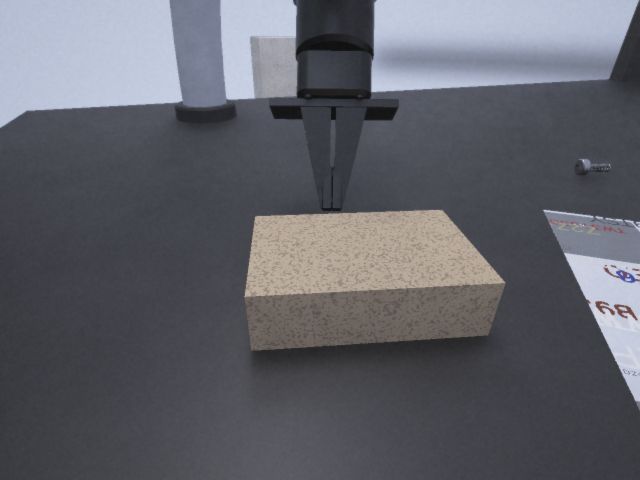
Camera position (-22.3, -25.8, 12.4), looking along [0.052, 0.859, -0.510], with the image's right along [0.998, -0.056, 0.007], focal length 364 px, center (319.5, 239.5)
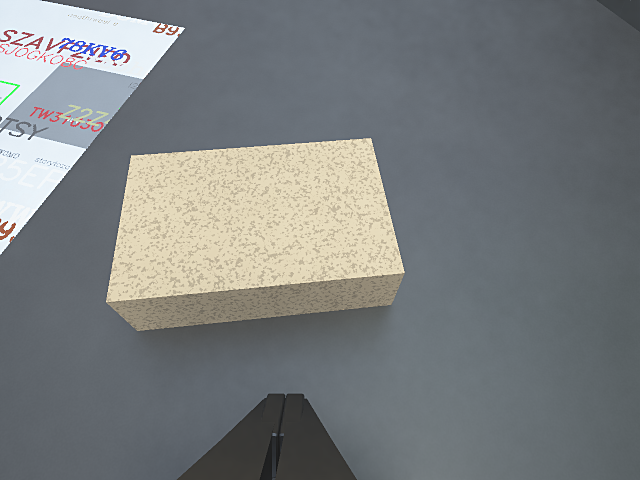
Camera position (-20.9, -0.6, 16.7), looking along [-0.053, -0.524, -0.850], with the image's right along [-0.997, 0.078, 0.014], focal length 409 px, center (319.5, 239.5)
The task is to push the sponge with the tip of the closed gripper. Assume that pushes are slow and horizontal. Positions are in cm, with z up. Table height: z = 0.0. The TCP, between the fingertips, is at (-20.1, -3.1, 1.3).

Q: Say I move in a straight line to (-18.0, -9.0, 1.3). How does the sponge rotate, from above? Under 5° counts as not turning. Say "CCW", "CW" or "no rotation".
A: CW
